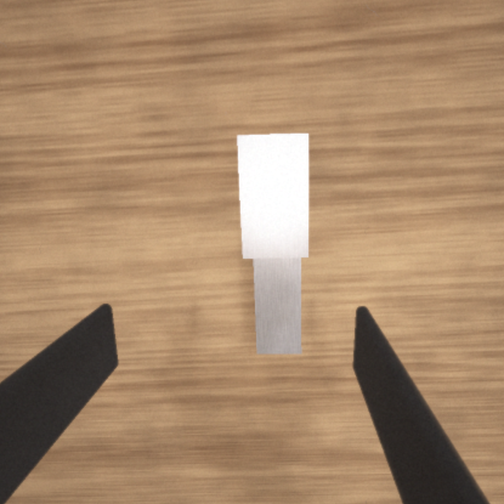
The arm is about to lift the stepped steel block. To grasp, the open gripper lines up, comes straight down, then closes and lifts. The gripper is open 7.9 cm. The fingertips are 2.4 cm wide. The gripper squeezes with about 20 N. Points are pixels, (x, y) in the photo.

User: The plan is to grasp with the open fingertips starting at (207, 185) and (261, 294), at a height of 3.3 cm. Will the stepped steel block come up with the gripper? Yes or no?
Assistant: No
